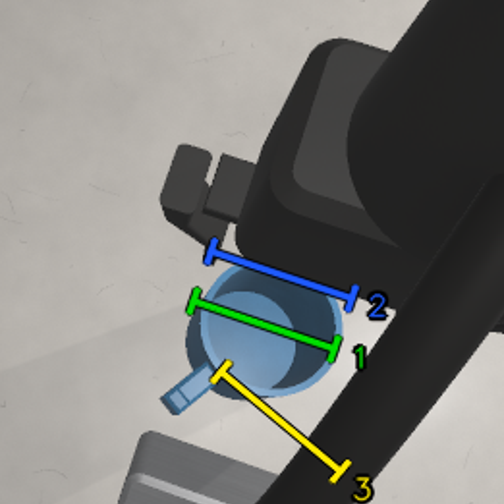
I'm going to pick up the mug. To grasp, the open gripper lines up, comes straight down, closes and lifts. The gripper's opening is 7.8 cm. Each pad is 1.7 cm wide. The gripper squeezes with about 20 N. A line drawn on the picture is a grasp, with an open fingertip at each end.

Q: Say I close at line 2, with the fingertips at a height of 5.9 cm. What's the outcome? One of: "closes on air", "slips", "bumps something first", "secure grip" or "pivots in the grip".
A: slips
